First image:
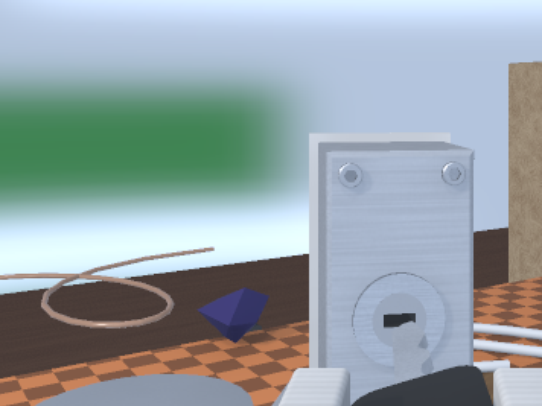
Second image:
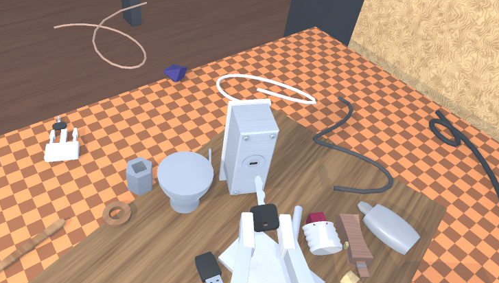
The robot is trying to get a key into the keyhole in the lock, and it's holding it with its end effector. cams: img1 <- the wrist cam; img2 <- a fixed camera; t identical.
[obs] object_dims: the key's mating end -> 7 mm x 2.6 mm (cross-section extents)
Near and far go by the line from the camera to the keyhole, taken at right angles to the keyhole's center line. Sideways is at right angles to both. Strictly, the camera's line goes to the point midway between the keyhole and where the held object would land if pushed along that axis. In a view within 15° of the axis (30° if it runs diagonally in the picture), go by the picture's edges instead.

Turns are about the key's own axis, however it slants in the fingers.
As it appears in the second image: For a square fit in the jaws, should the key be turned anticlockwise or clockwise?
Clockwise
